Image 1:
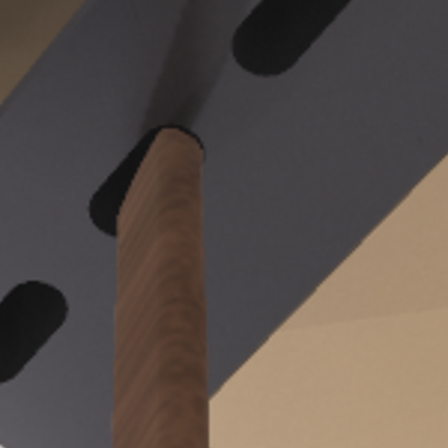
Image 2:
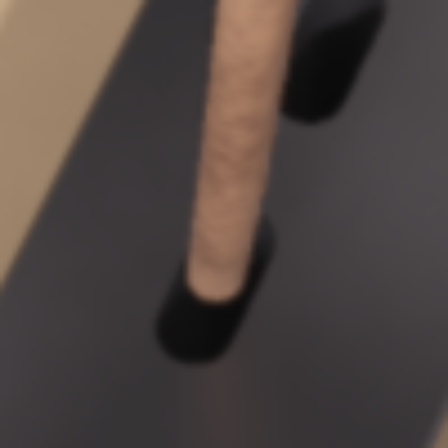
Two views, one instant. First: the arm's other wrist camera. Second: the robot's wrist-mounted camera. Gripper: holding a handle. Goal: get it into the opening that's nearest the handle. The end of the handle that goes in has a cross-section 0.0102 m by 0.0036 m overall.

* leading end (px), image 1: (159, 159)
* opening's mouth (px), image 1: (146, 182)
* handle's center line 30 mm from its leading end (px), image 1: (159, 389)
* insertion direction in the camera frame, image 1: [0.04, -0.58, 0.81]
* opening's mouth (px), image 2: (215, 284)
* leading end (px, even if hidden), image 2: (223, 248)
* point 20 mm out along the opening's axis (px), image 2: (217, 164)
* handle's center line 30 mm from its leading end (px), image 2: (251, 58)
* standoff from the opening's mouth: 0.2 mm
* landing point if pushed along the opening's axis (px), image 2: (223, 249)
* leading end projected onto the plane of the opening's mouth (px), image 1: (159, 157)
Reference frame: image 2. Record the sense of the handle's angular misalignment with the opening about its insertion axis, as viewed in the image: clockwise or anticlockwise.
anticlockwise
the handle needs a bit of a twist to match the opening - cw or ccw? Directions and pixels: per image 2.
cw
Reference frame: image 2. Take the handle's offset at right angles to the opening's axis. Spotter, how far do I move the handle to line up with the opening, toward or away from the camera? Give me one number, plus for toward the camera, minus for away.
+2.4 mm
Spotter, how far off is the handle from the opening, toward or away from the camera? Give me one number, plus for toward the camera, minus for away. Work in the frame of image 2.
-2.4 mm
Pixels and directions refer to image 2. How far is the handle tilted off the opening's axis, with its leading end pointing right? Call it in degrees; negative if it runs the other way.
-3
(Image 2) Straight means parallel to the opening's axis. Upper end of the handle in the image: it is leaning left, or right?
right
